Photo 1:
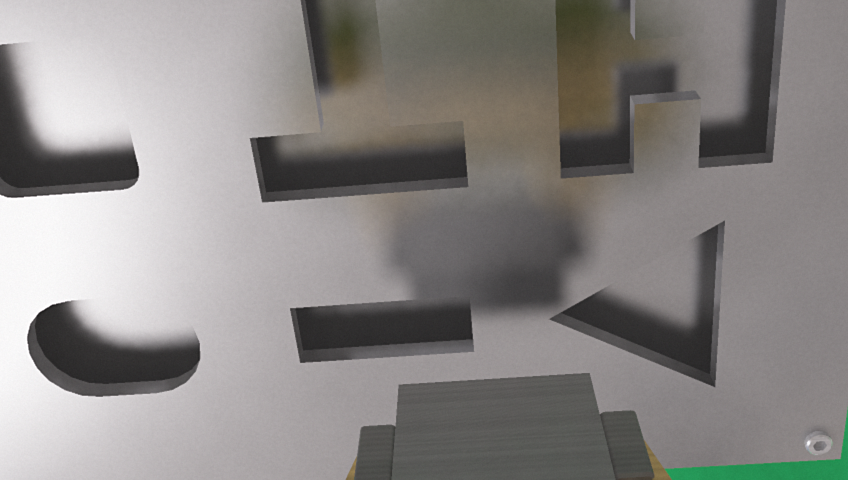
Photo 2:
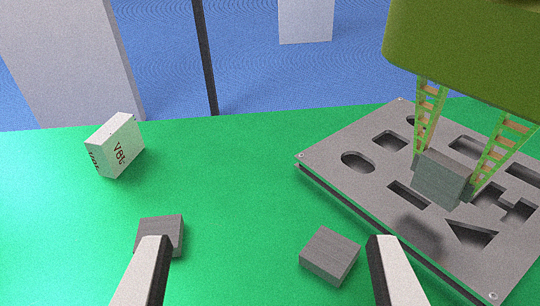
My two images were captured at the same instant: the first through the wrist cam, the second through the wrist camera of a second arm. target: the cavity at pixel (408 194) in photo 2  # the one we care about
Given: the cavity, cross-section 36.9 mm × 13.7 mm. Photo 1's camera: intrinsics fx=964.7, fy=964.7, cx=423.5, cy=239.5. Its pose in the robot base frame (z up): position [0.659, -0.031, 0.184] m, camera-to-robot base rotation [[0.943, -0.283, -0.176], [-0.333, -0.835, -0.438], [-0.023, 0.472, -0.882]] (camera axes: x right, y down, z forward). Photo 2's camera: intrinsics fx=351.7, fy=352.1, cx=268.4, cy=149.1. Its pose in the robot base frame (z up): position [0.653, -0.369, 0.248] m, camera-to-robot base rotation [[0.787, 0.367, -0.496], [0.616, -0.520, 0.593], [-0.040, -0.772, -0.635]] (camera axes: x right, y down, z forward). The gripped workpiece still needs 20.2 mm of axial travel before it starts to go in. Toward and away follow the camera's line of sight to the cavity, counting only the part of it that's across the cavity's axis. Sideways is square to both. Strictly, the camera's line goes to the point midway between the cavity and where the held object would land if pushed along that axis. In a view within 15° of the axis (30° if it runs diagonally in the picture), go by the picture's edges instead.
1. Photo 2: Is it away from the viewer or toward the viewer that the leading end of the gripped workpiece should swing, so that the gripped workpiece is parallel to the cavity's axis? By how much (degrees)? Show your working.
Leading end at (433, 195)
30 mm back along its center line: (444, 167)
If it were straight, that would be at (443, 167)
The difference has a component of 0.8 px away from the viewer
At about 0.84 px/mm, that's 0.8 / 0.84 = 1.0 mm
Its tail end leans asin(1.0 / 30) = 2° that way, so its leading end points toward the viewer
Answer: away, 2°

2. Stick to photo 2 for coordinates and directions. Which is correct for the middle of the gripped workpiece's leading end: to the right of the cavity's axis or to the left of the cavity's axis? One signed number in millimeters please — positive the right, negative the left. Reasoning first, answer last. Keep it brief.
Leading end at (433, 195), cavity at (408, 194)
Gap along the axis ≈ 20.2 mm
Pushed straight in, it lands at (427, 212)
Its miss has a component of 23.7 px to the right
Scale that way ≈ 1.28 px/mm
Offset = 23.7 / 1.28 = 18.5 mm
Answer: 18.5

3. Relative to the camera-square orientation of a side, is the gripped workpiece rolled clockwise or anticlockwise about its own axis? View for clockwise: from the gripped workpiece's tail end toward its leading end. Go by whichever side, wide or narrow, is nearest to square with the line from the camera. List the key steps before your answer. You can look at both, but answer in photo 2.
Across its leading end, its midline runs from (414, 183) to (453, 208)
Square to the camera, that would run from (411, 187) to (456, 204)
So it's rolled about 19° clockwise
Answer: clockwise

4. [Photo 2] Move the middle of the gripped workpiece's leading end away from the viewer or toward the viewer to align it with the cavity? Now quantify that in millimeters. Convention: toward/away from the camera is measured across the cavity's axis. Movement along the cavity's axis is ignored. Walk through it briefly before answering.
Photo 2: leading end at (433, 195), cavity at (408, 194)
Photo 1: leading end at (495, 404), cavity at (382, 330)
Let g be the gap along the axis, d the offset away from photo 2's camera, and s the offset to the right in photo 2
s ≈ 18.5 mm
In photo 2 it looks 5.0 mm out along the axis: 0.72 g + 0.69 d - 0.03 s = 5.0
In photo 1 it looks 11.8 mm out along the axis: 0.55 g - 0.69 d - 0.46 s = 11.8
Solving: g = 20.4 mm, d = -13.2 mm
Answer: away, 13.2 mm
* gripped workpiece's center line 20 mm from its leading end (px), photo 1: (500, 473)
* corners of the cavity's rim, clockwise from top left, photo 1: (289, 308), (469, 295), (474, 351), (300, 363)
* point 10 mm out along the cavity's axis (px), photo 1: (379, 358)
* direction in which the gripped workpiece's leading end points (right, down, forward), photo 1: [0.02, -0.44, 0.90]
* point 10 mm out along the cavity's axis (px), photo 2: (410, 186)
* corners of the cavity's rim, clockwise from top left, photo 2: (385, 186), (395, 179), (431, 202), (422, 210)
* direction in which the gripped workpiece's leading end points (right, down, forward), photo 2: [0.00, 0.78, 0.62]
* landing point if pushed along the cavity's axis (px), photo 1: (491, 344)

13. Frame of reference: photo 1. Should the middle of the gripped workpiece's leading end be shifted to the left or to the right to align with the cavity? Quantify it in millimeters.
left, 22.5 mm
